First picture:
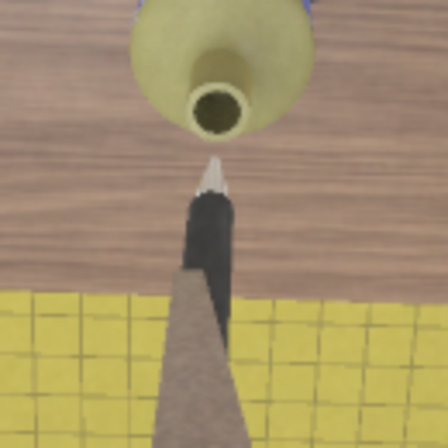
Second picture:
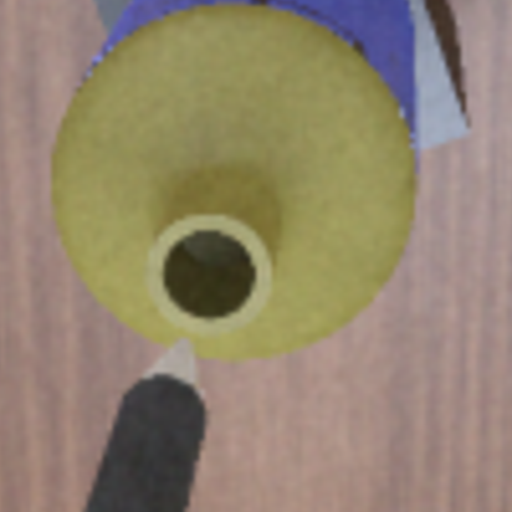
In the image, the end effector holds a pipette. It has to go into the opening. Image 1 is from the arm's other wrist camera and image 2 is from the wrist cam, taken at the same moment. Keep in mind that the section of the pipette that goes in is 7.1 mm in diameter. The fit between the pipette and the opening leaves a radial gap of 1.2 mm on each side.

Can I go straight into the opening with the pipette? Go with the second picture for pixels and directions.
Yes. It's lined up and straight, so slide it straight in.

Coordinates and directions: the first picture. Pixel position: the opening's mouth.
[217, 112]

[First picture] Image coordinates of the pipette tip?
[214, 160]

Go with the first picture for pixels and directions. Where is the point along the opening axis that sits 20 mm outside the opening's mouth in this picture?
[213, 157]

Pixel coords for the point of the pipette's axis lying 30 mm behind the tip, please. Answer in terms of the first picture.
[208, 248]

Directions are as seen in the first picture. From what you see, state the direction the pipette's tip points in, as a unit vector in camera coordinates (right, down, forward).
[-0.01, -0.32, 0.95]

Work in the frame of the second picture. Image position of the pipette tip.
[183, 344]

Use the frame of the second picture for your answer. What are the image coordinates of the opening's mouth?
[208, 275]

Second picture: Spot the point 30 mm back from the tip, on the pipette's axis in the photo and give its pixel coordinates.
[148, 468]

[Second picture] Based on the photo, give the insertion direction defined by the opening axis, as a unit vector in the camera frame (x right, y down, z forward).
[0.01, -0.41, 0.91]

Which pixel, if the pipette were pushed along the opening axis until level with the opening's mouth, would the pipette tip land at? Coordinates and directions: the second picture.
[203, 272]

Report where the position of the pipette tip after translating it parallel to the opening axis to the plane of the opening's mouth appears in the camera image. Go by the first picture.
[218, 109]
